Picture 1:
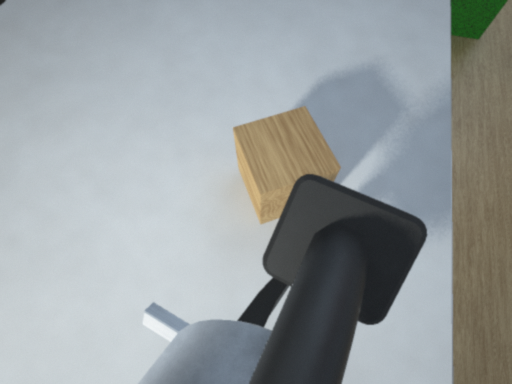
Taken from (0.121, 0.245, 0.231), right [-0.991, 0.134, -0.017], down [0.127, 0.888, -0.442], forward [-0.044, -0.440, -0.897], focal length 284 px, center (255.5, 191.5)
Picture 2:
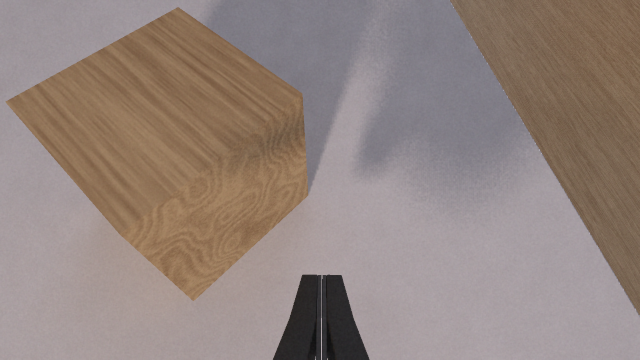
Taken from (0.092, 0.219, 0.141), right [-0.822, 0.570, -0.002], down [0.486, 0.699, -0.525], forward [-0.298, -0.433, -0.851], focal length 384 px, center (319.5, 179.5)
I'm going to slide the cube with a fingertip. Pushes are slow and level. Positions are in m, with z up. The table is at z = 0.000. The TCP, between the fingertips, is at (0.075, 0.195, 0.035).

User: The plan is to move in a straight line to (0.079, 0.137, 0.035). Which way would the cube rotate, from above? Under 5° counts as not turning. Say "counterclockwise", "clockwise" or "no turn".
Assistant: counterclockwise
